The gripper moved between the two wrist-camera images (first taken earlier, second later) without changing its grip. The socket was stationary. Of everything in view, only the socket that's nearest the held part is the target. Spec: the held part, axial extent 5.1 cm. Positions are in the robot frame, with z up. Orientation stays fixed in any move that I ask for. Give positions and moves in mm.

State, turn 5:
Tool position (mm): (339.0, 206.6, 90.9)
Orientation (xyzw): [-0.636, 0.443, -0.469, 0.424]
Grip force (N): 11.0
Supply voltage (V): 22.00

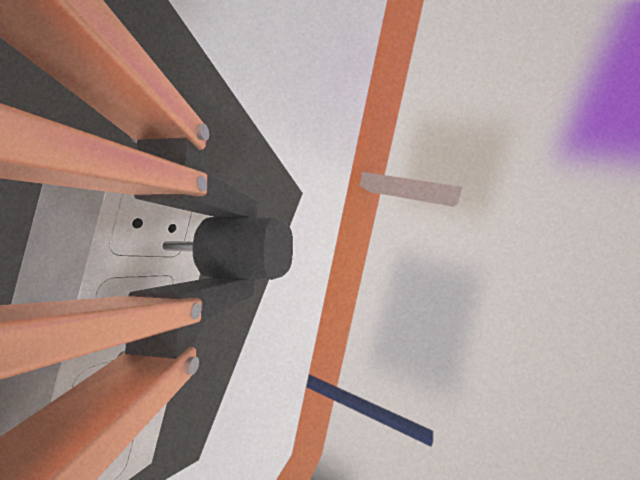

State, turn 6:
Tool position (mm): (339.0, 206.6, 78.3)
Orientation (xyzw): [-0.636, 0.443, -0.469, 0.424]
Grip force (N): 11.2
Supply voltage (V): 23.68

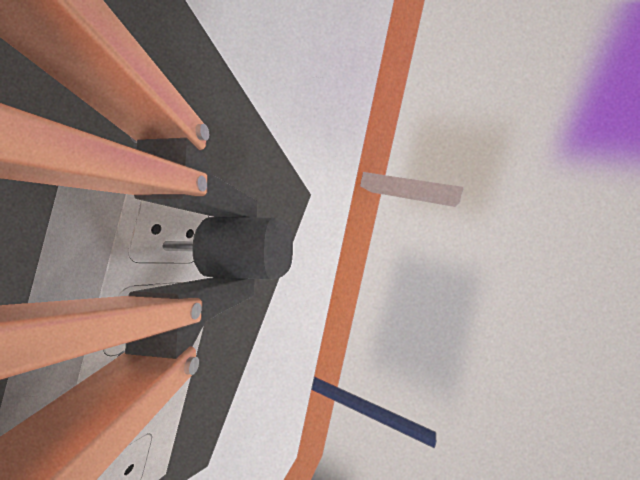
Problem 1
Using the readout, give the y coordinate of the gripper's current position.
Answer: 206.6 mm
